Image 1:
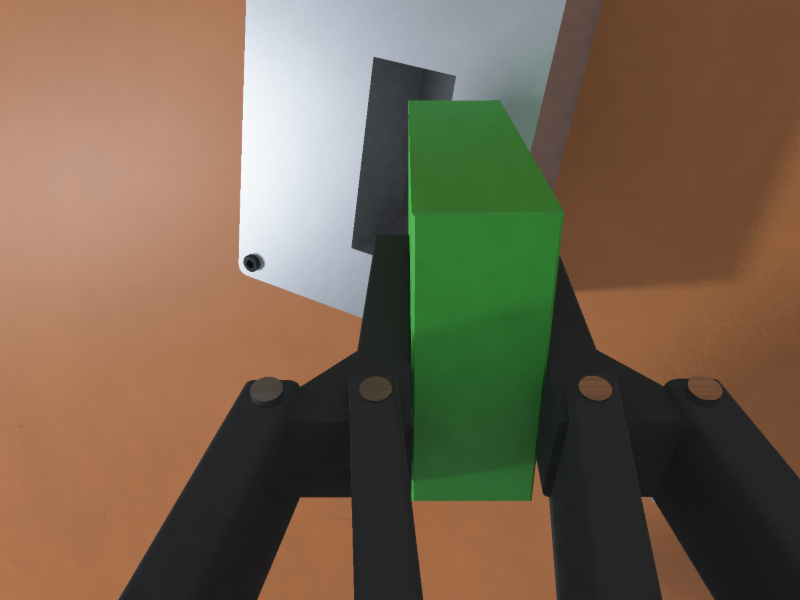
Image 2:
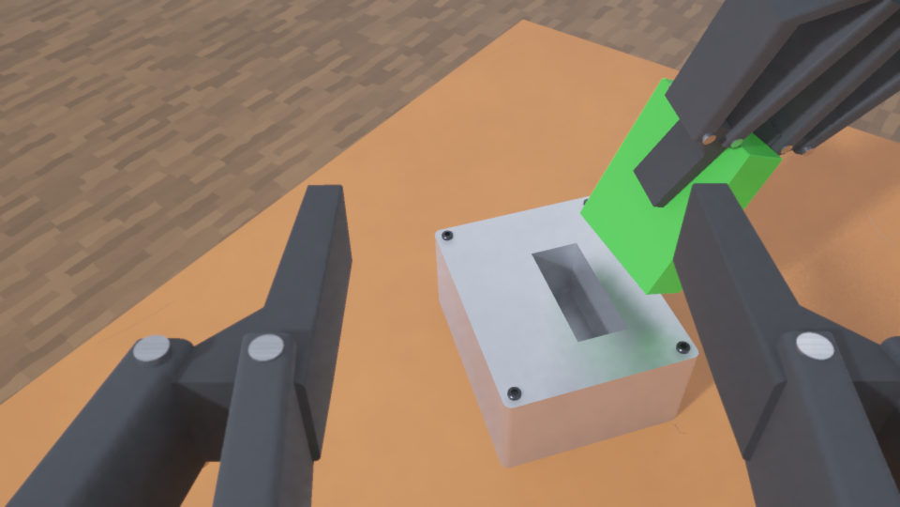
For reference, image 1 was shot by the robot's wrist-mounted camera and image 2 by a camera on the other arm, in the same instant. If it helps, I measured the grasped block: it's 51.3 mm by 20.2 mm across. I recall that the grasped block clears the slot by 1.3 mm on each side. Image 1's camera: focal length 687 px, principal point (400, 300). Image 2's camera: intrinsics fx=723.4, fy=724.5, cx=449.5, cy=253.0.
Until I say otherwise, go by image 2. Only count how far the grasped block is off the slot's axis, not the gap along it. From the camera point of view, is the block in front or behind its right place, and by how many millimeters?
Behind, 11.4 mm
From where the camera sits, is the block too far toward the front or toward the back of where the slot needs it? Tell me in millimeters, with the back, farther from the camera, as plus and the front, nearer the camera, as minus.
+11.4 mm
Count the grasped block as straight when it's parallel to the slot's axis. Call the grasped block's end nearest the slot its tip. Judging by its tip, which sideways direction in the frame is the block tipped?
Left
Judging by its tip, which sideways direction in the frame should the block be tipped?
Right
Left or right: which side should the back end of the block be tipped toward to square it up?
Left
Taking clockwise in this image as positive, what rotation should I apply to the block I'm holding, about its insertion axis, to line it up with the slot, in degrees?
+9°
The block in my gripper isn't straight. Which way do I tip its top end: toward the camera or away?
Toward the camera.
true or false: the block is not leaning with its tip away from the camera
true
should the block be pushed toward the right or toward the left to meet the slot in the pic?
toward the left
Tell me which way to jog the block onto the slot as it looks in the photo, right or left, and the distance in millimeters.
Left, 18.3 millimeters
